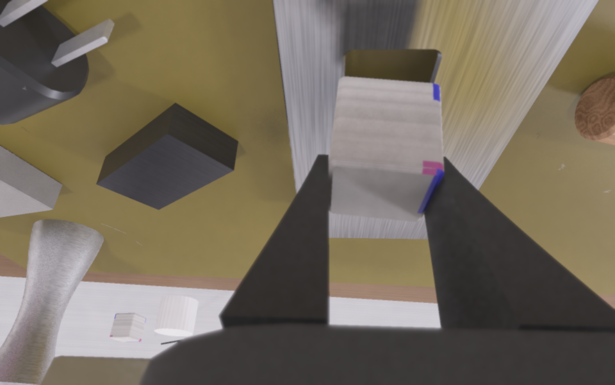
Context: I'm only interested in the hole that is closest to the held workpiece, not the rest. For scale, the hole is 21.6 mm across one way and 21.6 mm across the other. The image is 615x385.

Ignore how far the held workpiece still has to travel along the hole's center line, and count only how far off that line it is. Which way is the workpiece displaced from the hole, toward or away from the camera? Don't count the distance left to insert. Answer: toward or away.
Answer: toward
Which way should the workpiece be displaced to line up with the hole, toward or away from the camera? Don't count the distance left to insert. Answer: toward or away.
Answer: away
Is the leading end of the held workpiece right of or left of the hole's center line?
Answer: left
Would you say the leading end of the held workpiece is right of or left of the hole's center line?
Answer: left
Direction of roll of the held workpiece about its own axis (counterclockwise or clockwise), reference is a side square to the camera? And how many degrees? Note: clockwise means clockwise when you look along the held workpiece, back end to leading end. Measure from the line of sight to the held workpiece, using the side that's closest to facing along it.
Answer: 6° clockwise
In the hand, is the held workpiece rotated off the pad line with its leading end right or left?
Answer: right
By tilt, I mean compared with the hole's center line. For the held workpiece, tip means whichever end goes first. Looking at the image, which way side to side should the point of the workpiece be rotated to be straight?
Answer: Left
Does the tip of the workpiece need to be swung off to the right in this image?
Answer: No.
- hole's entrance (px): [386, 85]
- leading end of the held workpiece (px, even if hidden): [383, 110]
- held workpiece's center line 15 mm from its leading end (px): [380, 166]
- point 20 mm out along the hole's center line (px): [392, 150]
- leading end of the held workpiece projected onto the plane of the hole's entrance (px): [380, 69]
